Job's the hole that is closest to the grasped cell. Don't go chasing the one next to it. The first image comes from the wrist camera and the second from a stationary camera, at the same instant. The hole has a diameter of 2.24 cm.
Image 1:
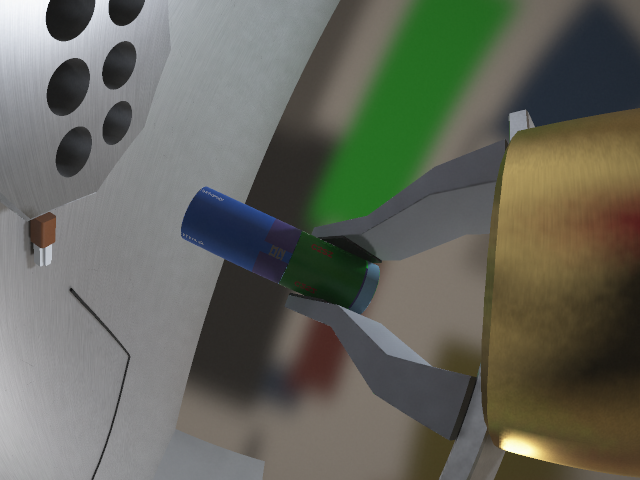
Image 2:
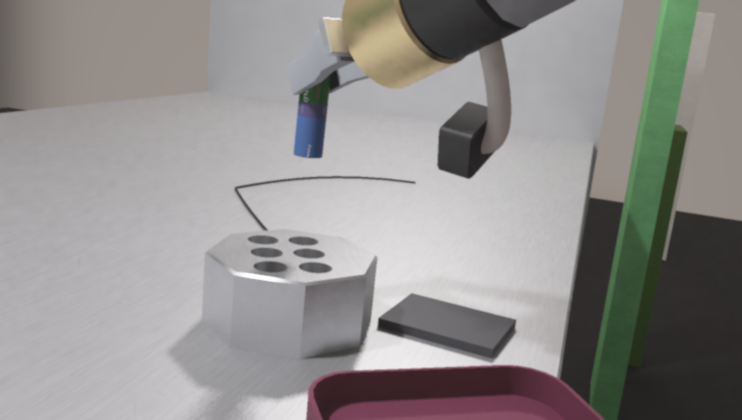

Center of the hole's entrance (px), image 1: [74, 152]
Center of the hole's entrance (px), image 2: [303, 240]
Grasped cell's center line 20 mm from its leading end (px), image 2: [310, 128]
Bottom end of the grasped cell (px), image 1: [194, 212]
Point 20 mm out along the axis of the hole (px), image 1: [105, 166]
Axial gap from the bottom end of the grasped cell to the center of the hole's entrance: 63 mm

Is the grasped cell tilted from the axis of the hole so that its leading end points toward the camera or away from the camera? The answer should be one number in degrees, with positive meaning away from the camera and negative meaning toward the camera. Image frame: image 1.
0

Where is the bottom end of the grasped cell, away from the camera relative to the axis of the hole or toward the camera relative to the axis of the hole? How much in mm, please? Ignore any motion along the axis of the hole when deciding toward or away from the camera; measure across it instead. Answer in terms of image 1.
Away, 4 mm

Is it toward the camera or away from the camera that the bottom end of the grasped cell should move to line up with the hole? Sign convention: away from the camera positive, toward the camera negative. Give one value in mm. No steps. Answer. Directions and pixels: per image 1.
-4
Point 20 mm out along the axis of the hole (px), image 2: [305, 214]

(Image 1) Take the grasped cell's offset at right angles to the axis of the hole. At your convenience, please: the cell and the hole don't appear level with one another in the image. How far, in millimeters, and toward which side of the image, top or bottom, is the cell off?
Toward the bottom, 2 mm
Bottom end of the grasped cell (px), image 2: [307, 155]
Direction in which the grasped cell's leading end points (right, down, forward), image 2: [-0.12, 0.97, 0.21]
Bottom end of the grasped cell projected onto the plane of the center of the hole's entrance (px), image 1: [77, 159]
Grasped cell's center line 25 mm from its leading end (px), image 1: [255, 241]
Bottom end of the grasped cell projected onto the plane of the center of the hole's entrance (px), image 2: [301, 239]
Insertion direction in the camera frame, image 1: [-0.91, -0.39, -0.11]

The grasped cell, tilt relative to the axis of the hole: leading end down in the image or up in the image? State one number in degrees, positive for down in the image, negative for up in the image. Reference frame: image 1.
-2

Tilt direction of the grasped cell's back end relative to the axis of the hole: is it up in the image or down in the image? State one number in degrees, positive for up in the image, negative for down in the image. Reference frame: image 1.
-2
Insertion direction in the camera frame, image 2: [-0.10, 0.97, 0.24]
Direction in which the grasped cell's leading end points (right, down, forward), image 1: [-0.90, -0.42, -0.10]

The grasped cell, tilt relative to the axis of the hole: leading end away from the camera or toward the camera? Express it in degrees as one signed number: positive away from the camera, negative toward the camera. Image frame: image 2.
-1
